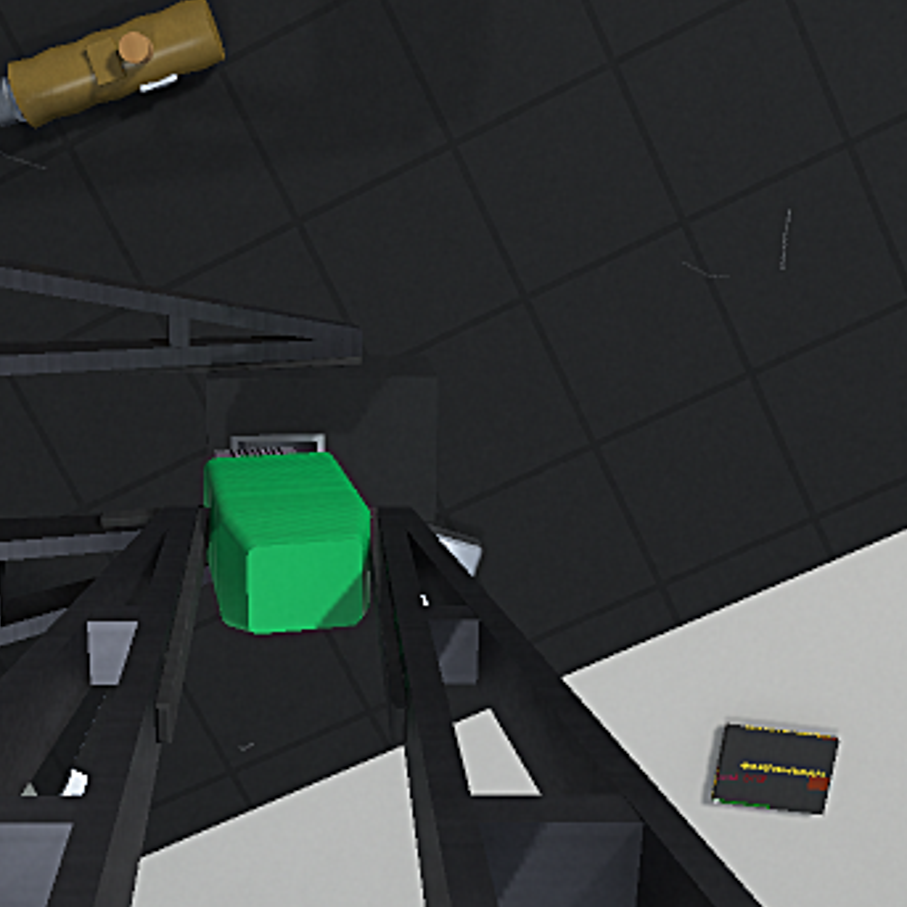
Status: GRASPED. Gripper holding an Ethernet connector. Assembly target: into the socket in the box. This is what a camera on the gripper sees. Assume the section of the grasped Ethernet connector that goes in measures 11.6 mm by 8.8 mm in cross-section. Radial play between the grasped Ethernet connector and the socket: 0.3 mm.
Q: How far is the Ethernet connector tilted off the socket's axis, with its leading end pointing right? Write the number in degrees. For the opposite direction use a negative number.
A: -11

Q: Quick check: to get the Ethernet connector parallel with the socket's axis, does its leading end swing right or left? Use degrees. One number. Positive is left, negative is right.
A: -11

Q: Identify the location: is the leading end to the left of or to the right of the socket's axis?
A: left

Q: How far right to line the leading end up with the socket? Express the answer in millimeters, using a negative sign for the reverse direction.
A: 3.5
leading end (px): (254,469)
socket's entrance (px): (278,464)
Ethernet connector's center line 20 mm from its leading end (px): (275,516)
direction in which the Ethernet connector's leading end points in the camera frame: [-0.18, -0.20, 0.96]
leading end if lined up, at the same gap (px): (277,474)
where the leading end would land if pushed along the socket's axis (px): (255,458)
